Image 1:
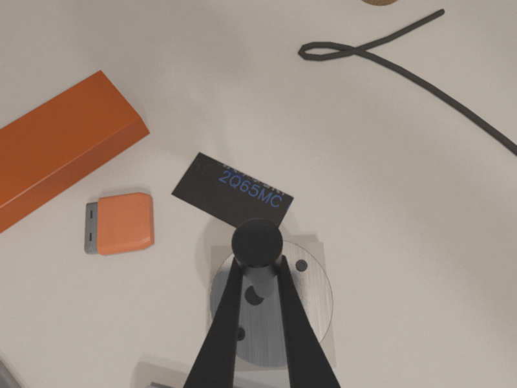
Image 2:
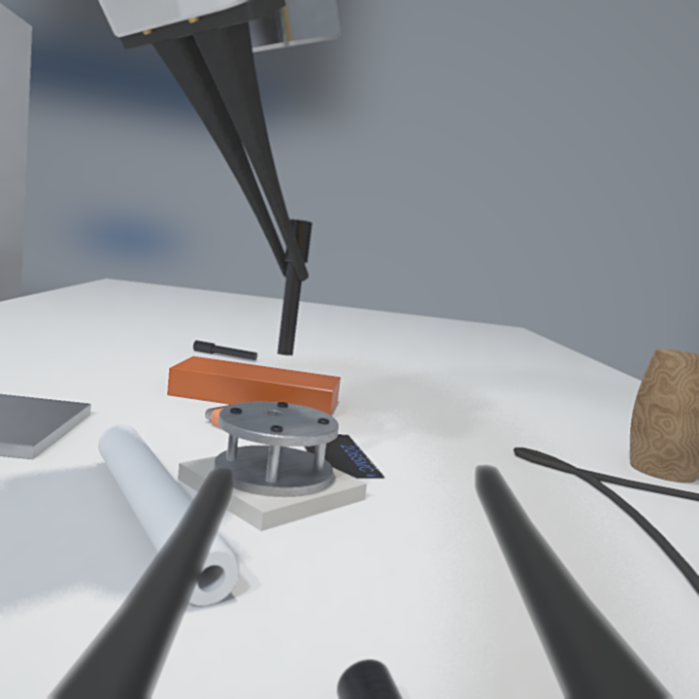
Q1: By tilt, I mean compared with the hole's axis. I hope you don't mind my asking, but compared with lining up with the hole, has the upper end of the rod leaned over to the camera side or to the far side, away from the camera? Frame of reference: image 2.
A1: Far side
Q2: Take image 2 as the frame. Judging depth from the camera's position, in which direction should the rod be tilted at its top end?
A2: Toward the camera's position
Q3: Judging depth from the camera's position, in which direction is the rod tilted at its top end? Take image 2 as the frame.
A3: Away from the camera's position
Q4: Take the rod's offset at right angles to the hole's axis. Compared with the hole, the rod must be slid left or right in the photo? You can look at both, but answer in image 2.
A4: Left
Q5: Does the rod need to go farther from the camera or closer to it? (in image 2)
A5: Farther from the camera, by 3.3 mm.
